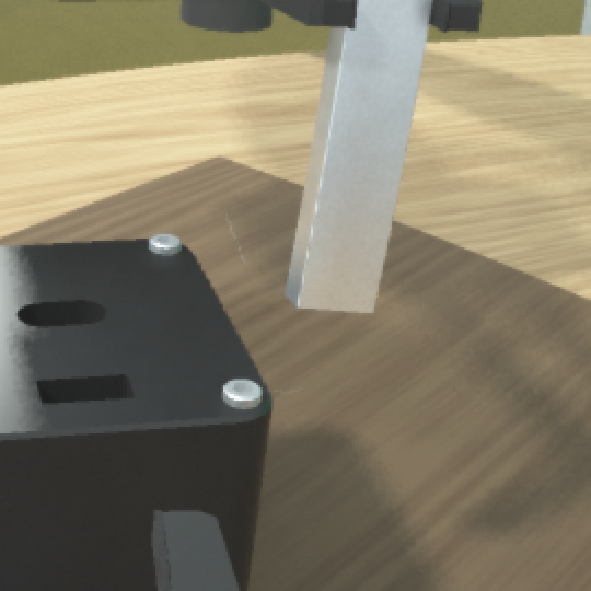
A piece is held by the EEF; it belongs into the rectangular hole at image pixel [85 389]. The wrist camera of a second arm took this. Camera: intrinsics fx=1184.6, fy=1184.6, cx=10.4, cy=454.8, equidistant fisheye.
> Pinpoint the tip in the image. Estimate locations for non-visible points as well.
(329, 303)
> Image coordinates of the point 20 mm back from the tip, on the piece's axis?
(351, 187)
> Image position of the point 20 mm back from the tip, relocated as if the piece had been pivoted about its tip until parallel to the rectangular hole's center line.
(343, 191)
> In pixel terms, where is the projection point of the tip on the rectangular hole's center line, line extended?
(85, 346)
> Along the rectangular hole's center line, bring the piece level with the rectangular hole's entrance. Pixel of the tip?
(324, 343)
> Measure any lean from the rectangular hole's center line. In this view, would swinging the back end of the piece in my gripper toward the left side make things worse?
No
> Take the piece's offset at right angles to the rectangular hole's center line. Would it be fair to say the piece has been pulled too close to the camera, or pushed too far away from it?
pushed
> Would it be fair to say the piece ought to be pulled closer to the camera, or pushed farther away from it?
pulled
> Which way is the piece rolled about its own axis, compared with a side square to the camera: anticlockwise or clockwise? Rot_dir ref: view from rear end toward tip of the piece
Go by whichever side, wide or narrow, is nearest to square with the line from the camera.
anticlockwise
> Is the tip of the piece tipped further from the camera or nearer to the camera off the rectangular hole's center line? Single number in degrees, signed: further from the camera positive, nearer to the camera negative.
-9.4
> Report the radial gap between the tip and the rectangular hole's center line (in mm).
43.3 mm
